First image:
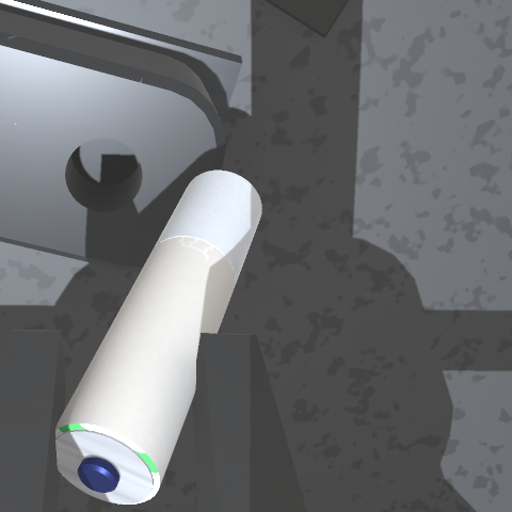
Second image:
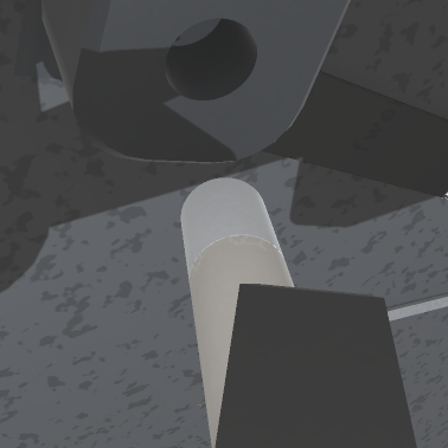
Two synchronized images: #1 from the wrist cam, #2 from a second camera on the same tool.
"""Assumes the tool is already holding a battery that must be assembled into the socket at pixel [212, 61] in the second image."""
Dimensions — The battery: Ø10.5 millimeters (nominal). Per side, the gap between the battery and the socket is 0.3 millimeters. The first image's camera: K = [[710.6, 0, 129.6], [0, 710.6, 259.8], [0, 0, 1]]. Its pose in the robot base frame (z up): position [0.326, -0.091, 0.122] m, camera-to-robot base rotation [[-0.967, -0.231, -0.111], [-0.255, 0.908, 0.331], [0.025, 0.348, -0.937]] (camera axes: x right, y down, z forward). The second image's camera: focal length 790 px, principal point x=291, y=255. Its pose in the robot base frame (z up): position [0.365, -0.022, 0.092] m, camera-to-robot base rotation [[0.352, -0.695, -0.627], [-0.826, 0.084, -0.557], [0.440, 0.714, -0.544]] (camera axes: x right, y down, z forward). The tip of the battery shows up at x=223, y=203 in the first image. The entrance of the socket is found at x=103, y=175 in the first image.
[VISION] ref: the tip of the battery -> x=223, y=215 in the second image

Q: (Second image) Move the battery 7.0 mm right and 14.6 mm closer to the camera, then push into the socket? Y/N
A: No. Tilt the battery's rear end 4° right and 23° farther from the camera, pivoting on its tip. Then make that move, and slide it straight in.
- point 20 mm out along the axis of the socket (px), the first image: x=98, y=229
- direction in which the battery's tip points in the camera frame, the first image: [0.34, -0.58, 0.74]
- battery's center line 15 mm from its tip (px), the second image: x=238, y=276
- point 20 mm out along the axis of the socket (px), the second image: x=273, y=175
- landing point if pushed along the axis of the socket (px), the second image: x=200, y=166
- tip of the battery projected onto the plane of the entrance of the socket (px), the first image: x=215, y=180
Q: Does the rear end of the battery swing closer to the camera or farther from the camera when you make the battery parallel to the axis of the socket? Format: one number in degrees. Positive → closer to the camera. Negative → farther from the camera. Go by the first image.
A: 10
